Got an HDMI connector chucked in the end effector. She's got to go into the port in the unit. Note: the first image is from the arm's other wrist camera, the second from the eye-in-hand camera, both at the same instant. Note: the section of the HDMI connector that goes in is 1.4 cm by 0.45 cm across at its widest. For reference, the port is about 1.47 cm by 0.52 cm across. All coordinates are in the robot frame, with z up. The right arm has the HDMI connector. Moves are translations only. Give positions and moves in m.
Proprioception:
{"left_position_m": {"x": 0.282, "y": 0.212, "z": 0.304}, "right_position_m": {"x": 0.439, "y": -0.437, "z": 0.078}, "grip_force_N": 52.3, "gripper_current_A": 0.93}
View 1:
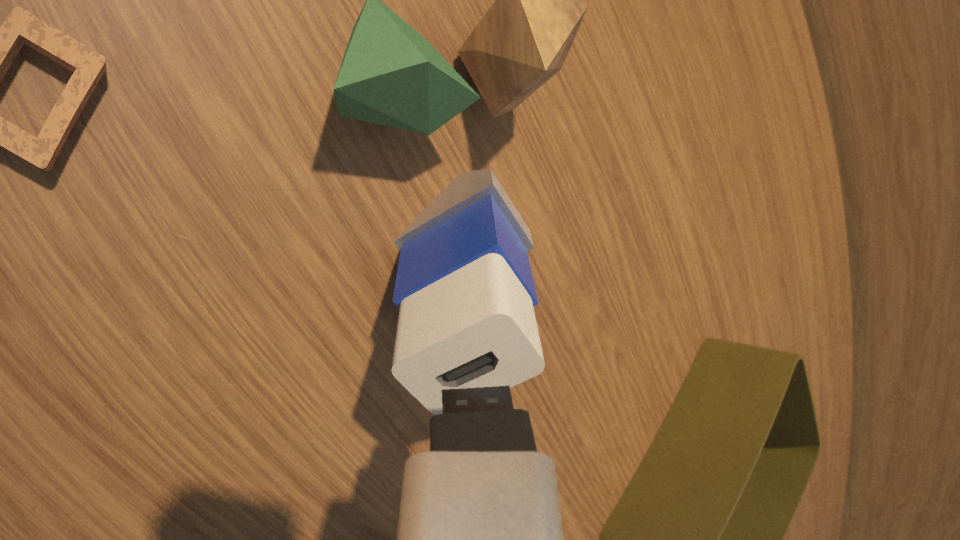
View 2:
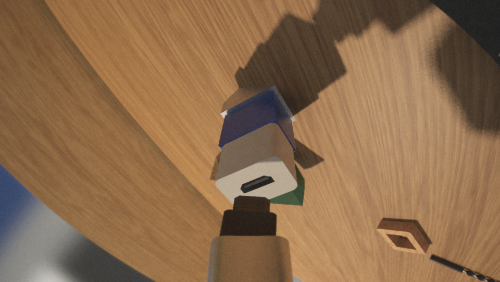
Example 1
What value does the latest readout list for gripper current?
0.93 A
